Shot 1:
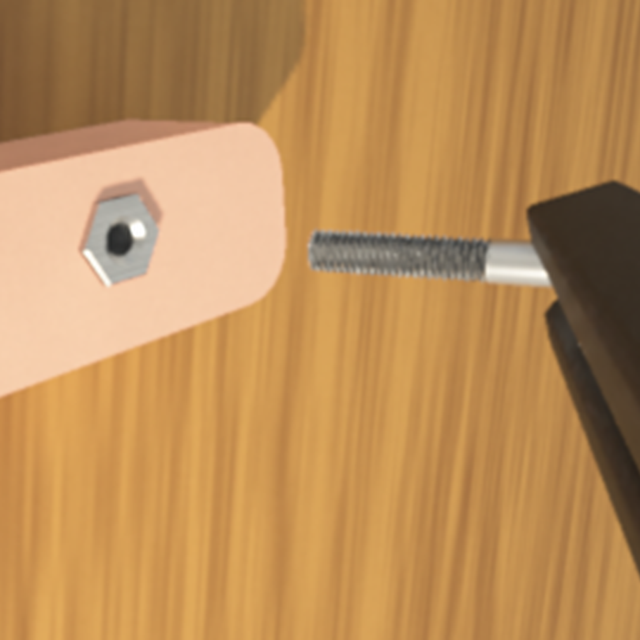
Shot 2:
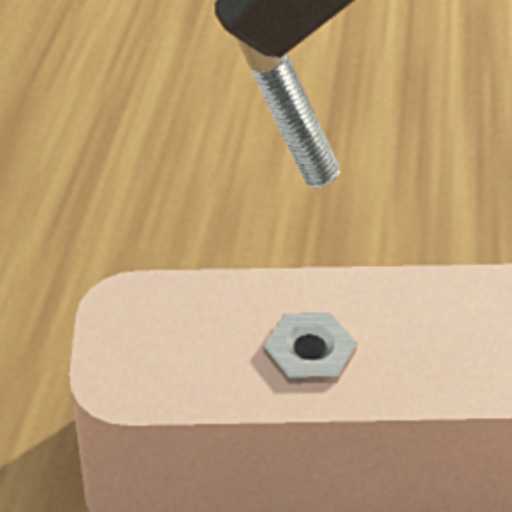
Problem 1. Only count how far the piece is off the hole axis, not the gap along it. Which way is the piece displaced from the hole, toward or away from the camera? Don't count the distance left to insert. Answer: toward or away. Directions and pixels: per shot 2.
toward

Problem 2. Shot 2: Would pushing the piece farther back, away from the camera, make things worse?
No

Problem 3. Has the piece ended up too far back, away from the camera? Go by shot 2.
No

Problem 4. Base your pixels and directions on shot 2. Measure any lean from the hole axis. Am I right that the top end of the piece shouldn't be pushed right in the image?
No
